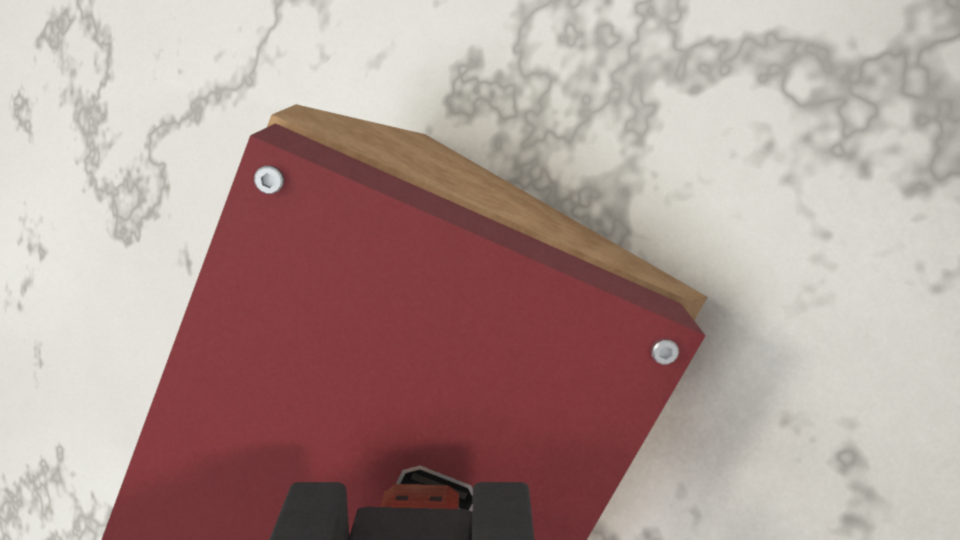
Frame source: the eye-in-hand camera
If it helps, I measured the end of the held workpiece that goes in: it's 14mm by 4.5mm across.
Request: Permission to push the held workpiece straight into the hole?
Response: Not yet. Tilt the held workpiece's back end 3 degrees right and 4 degrees towards the camera, pivoting on its tip. Twist it 25 degrees clockwise, as seen from its back end. Shift the held workpiece 3.1 mm right. Then guide it straight in.
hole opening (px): [438, 488]
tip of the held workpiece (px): [421, 493]
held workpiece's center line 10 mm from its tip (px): [415, 529]
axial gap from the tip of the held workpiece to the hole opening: 2.2 mm
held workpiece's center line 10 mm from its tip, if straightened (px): [418, 526]
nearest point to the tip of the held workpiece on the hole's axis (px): [438, 495]
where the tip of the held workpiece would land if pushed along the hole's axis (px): [422, 487]
